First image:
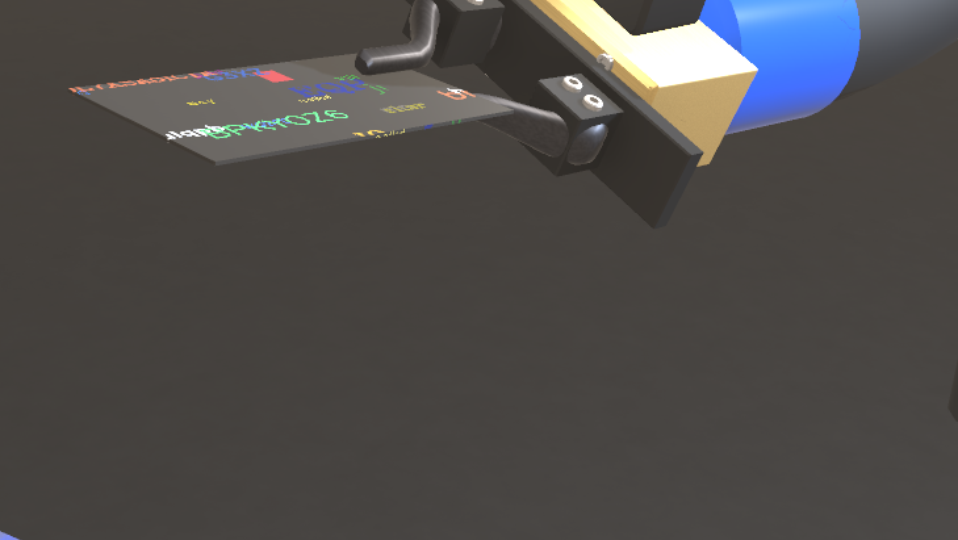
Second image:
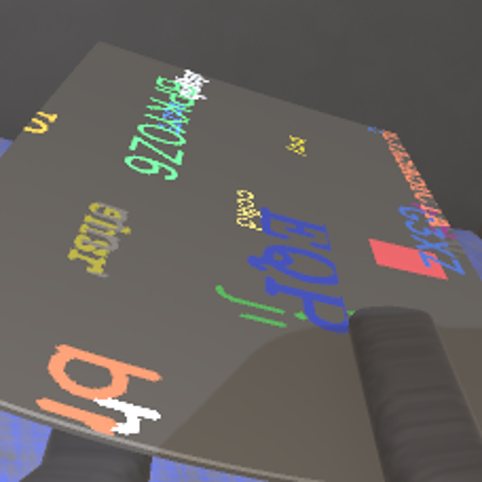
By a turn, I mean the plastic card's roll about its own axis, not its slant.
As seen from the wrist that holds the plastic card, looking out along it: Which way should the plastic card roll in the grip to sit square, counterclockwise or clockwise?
counterclockwise
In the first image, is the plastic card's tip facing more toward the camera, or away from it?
toward
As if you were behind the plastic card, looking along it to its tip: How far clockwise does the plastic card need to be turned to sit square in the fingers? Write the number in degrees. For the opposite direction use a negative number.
-20
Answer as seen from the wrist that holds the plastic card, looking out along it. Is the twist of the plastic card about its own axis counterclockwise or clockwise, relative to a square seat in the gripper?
clockwise
